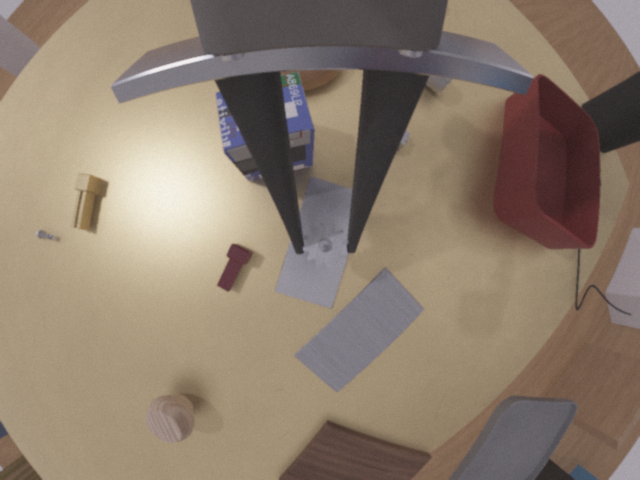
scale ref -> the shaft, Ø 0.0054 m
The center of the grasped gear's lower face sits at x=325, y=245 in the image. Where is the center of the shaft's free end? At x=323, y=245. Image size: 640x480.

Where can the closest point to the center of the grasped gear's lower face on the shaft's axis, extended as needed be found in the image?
x=325, y=245

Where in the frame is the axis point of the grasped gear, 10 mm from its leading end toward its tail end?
x=325, y=245

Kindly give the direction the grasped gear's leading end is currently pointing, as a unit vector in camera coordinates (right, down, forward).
[0.02, 0.03, 1.00]

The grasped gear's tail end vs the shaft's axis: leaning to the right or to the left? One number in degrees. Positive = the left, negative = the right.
4

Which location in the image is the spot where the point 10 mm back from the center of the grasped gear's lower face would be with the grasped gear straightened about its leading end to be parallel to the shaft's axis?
x=326, y=245

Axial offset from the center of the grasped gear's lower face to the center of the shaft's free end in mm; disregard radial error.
Can't tell exactly when looking along the axis: about 8 to 24 mm. A side view would help.

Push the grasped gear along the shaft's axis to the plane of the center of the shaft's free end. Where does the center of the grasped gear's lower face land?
x=323, y=245
